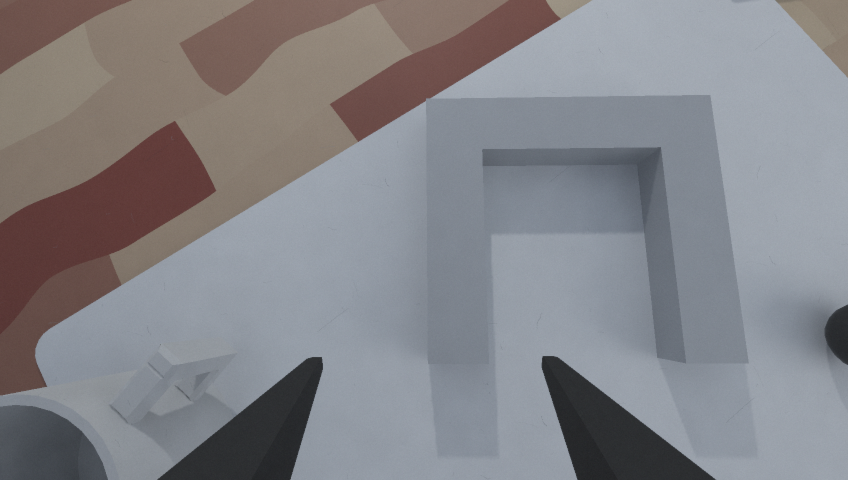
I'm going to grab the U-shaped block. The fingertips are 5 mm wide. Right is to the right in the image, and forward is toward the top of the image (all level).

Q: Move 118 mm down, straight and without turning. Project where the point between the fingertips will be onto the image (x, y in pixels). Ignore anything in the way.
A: (431, 337)

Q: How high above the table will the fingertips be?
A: -20 mm

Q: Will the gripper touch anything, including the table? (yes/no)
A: yes

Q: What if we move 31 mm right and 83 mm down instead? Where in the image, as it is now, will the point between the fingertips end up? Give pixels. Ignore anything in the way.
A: (494, 342)

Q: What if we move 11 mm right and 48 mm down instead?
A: (458, 348)

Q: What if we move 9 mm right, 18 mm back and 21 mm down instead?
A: (459, 409)
